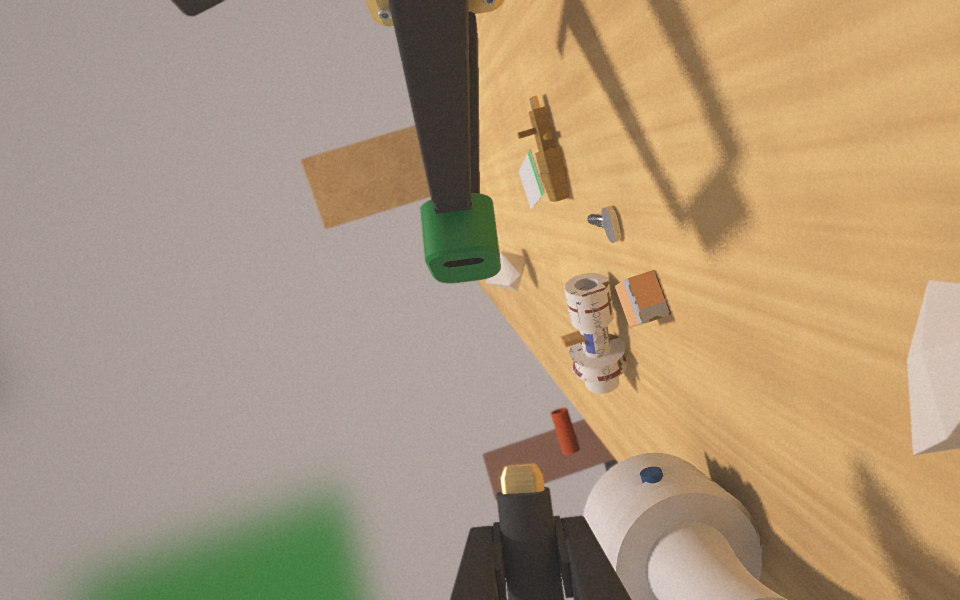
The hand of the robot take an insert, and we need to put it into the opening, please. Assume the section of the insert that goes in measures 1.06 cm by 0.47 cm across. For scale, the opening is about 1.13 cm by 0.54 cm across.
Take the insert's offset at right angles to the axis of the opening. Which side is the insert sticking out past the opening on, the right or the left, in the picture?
right

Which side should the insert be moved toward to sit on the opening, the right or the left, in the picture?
left

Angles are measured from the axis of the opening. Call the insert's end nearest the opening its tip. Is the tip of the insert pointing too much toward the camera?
Yes

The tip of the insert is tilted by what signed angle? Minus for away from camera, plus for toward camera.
+5°

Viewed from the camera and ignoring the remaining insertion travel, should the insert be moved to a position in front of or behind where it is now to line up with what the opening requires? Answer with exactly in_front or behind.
behind
